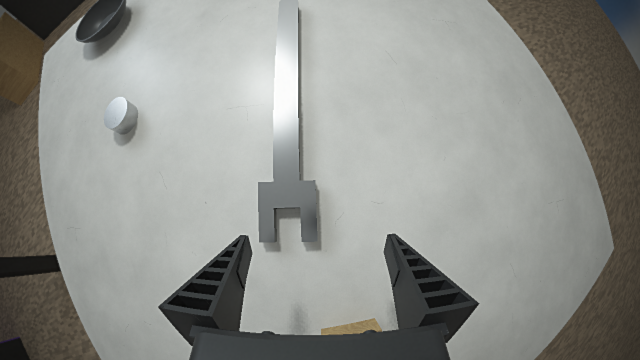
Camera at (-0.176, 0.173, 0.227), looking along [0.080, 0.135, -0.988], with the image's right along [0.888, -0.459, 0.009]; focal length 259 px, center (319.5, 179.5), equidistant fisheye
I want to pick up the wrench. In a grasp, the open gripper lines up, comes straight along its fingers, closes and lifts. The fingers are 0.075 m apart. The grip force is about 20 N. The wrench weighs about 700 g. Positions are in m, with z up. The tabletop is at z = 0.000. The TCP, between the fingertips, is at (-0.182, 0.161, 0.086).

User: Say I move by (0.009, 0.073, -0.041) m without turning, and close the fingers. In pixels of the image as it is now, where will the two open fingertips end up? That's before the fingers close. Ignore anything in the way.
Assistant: (235, 146) and (334, 144)

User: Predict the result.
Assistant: The fingers miss it, and close on air.
